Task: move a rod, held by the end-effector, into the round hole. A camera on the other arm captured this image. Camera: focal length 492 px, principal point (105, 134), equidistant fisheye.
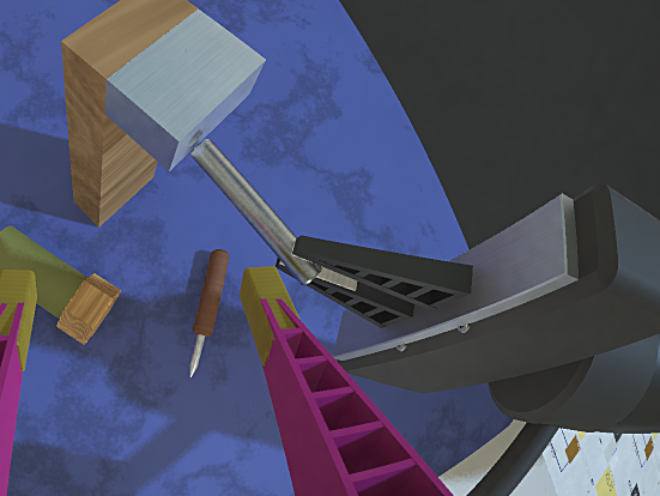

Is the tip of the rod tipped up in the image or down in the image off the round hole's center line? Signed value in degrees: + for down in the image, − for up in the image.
-7

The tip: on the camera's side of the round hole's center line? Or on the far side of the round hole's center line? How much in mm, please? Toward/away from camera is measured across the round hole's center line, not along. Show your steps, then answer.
Tip at (199, 146), round hole at (196, 136)
Gap along the axis ≈ 1.6 mm
Pushed straight in, it lands at (195, 143)
Its miss has a component of 3.9 px away from the camera
Scale that way ≈ 0.6 px/mm
Offset = 3.9 / 0.6 = 6.5 mm
Final answer: far side, 6.5 mm

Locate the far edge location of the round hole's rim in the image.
(198, 138)

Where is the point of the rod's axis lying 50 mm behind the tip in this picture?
(302, 265)

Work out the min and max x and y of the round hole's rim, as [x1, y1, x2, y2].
[186, 125, 206, 148]

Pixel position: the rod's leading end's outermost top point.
(207, 139)

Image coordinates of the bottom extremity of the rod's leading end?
(191, 154)

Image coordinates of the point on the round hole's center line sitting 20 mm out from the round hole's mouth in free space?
(245, 179)

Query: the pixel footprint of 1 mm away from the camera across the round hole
0.6

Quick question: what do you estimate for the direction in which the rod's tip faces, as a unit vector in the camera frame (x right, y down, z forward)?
[-0.59, -0.71, 0.38]

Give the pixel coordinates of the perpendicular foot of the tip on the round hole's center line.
(200, 140)

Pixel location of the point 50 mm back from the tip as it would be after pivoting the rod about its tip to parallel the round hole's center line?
(316, 250)
